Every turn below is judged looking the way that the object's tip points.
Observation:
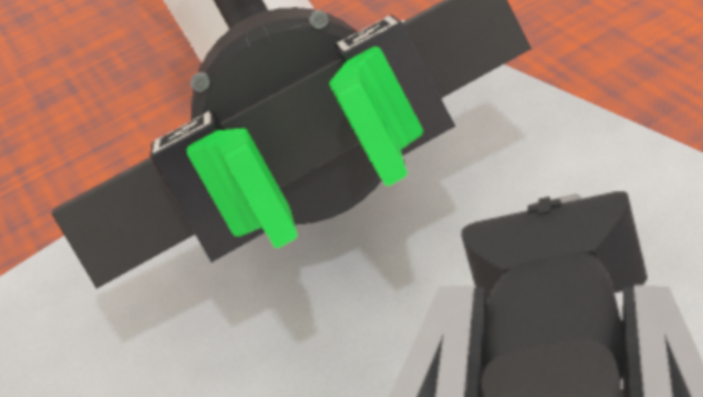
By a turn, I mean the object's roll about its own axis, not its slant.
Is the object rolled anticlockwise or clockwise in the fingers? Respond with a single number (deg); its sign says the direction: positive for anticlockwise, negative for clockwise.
+13.2

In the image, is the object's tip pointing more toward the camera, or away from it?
Away

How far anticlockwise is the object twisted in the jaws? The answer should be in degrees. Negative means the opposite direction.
+13.2
